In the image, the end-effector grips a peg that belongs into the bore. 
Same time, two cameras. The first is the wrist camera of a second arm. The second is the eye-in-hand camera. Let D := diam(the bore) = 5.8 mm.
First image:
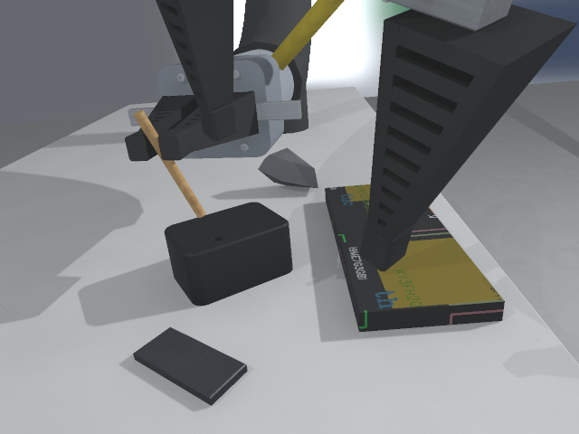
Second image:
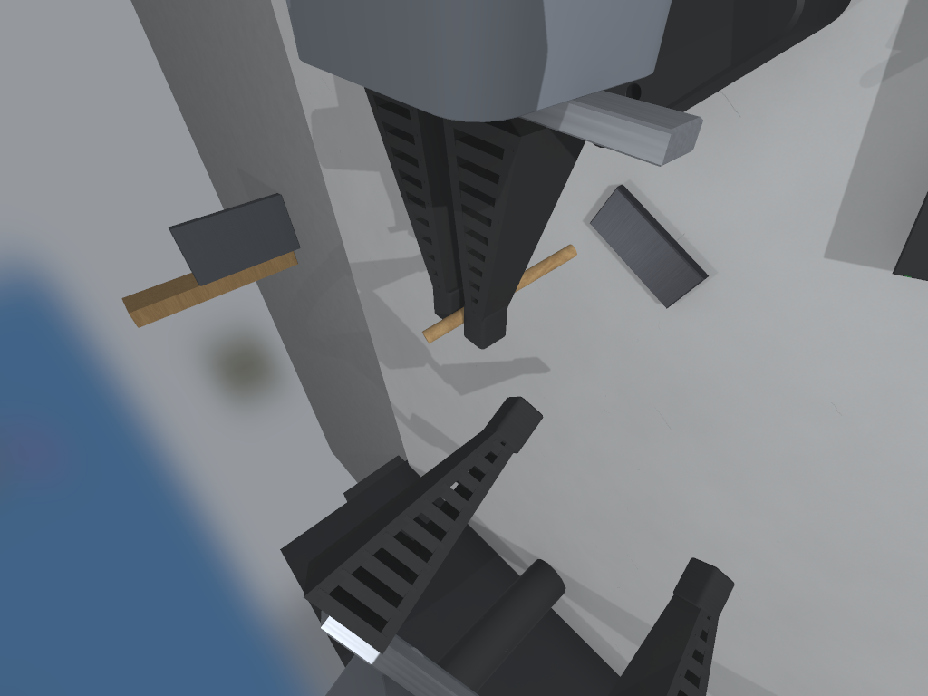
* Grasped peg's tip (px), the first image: (201, 214)
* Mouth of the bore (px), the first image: (217, 238)
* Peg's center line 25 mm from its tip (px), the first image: (177, 176)
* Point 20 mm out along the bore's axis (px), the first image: (212, 210)
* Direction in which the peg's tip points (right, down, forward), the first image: [0.35, 0.75, 0.57]
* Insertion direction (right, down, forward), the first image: [0.08, 0.92, 0.39]
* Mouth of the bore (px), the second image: (633, 93)
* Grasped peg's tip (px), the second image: (572, 250)
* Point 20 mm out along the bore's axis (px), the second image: (597, 105)
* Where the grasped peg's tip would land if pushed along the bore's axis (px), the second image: (631, 217)
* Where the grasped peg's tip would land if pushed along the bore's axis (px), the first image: (211, 274)
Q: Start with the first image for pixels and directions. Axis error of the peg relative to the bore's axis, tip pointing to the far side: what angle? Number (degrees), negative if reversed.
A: 10
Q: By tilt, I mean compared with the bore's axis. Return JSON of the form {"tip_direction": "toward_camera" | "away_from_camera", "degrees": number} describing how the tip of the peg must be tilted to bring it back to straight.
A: {"tip_direction": "toward_camera", "degrees": 10}
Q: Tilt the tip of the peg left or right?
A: Left
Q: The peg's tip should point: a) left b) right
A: a
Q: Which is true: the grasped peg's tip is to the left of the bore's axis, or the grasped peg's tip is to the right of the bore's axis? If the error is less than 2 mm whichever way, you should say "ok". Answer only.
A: Left
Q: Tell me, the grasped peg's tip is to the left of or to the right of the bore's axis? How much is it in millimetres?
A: 6.6 mm left
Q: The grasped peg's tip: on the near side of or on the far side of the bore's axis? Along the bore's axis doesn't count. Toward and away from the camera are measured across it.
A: Near side
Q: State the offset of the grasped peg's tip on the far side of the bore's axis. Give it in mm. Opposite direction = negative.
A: -42.6
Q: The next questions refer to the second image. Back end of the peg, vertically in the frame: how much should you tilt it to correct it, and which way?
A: 5°, up
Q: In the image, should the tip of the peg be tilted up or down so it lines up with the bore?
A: down
